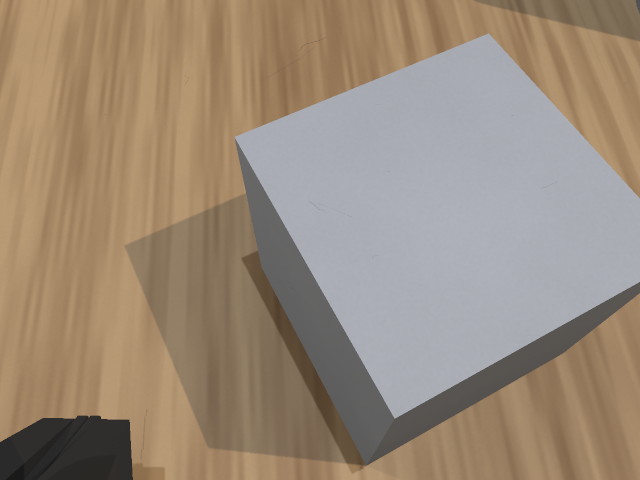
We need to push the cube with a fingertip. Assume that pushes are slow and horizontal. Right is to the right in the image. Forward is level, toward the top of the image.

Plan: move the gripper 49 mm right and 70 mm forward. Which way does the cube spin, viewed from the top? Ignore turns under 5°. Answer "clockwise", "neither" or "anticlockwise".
clockwise

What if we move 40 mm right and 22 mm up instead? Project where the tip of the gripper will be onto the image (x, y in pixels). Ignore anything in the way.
[313, 437]

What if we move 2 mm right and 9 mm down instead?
[117, 463]

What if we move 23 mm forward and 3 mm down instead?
[118, 337]
